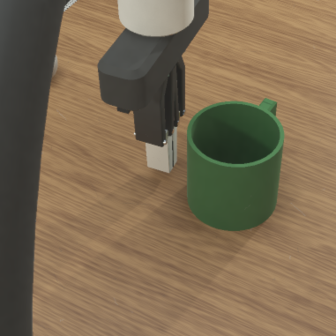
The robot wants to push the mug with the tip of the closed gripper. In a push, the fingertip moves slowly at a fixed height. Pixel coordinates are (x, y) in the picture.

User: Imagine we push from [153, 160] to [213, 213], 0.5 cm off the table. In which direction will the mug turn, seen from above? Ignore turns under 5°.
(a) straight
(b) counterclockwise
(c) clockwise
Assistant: b
